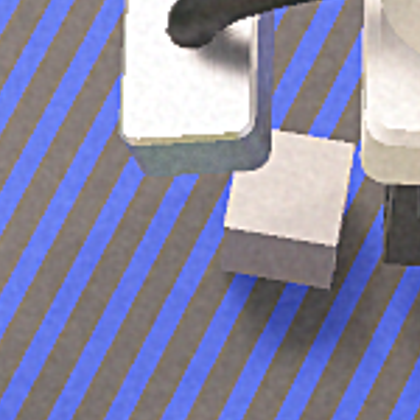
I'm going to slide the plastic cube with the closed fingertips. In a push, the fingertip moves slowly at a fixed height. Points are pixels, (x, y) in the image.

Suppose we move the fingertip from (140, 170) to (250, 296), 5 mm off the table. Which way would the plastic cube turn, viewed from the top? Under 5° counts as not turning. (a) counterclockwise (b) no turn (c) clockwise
a
